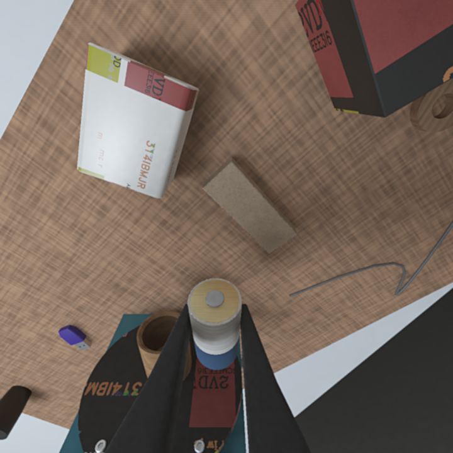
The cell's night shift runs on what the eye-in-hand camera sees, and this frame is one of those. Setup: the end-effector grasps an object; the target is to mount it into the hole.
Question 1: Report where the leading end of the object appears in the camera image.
[217, 346]
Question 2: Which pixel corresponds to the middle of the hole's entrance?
[162, 330]
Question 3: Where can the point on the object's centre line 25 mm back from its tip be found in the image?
[216, 325]
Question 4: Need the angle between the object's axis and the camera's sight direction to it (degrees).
24
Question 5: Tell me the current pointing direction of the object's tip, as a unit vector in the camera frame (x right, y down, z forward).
[0.00, 0.77, 0.63]
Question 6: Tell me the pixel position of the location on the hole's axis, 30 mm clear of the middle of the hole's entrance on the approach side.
[156, 298]
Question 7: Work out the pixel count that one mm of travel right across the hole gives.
1.6
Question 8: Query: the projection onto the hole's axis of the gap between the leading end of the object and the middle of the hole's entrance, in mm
3.9
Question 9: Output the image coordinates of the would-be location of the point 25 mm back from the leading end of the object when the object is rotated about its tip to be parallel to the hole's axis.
[216, 318]
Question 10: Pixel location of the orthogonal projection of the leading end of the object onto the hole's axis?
[161, 326]
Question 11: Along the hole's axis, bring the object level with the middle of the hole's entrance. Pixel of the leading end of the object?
[217, 350]
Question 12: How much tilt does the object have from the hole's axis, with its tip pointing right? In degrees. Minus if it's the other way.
2
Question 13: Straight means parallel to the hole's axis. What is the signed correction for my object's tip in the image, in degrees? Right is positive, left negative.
-2°
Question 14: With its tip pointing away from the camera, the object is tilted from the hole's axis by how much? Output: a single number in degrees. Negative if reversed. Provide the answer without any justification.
10
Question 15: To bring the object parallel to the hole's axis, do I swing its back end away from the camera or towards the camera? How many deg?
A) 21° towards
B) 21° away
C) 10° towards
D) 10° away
D
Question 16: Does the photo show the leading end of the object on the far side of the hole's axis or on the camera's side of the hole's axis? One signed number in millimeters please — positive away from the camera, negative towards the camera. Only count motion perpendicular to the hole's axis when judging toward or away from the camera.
-22.9
